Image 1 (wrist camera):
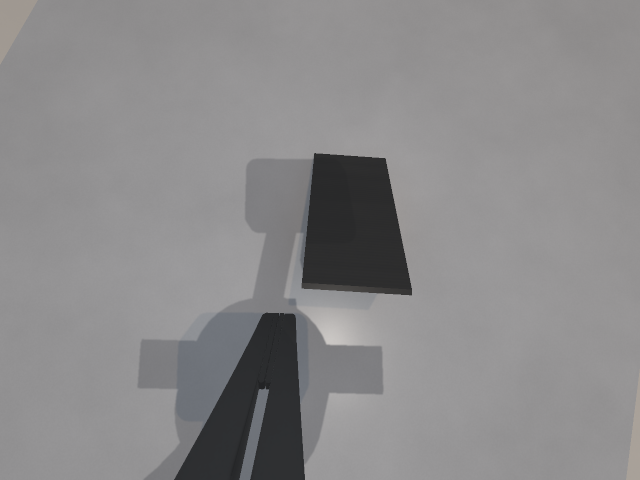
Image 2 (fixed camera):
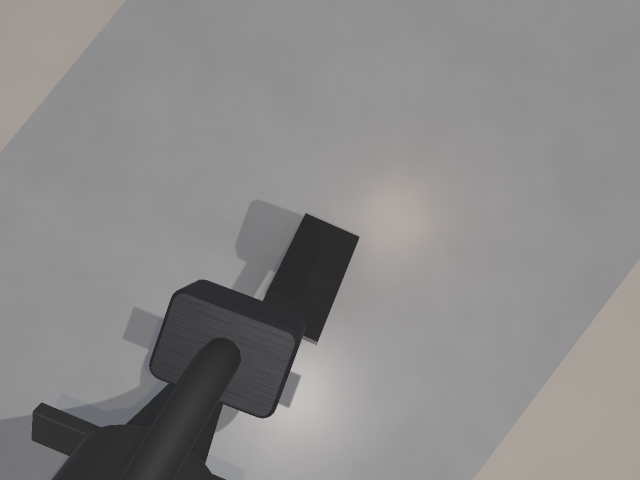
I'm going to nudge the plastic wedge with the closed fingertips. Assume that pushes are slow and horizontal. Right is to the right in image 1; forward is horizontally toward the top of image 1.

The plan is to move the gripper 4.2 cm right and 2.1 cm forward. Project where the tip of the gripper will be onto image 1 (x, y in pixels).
(373, 268)

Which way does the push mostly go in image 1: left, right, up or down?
right

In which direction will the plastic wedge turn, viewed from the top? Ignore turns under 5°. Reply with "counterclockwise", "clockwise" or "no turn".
counterclockwise
